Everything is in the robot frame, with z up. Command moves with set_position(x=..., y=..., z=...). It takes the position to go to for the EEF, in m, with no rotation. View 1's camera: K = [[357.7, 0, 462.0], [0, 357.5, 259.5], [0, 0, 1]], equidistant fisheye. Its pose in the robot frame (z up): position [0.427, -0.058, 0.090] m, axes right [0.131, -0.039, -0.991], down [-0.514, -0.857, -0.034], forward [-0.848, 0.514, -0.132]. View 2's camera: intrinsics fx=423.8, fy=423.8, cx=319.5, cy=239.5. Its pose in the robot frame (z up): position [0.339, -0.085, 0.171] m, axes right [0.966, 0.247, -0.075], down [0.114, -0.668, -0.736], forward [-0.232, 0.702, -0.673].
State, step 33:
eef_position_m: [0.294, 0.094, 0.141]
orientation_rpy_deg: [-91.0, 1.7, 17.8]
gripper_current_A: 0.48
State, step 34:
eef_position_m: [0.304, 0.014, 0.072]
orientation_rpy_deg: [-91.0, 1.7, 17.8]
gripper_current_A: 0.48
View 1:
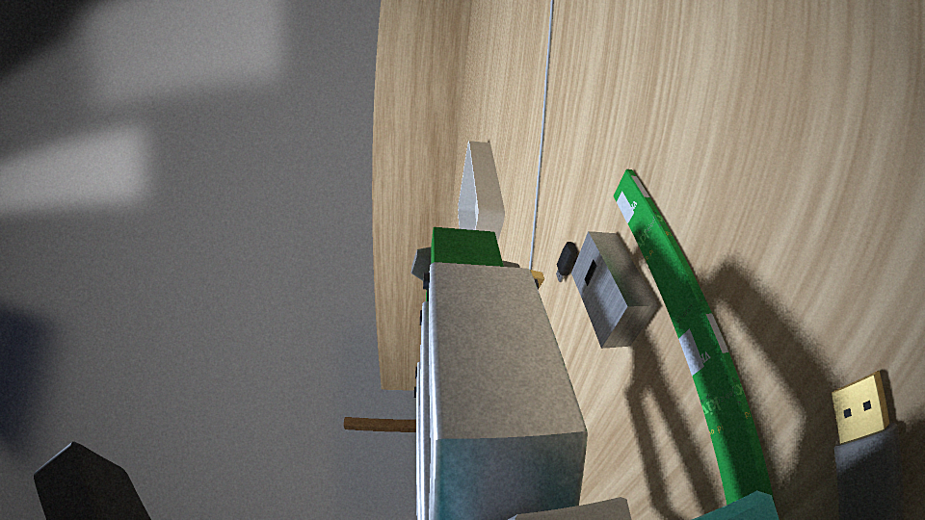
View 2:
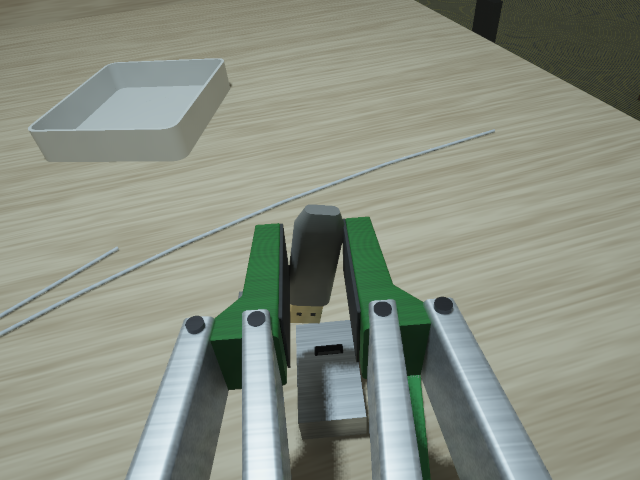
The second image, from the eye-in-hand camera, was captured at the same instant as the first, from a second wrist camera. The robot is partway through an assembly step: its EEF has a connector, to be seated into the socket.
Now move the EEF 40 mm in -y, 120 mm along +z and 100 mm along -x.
set_position(x=0.204, y=-0.026, z=0.192)

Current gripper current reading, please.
0.48 A

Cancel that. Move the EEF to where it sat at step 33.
set_position(x=0.294, y=0.094, z=0.141)
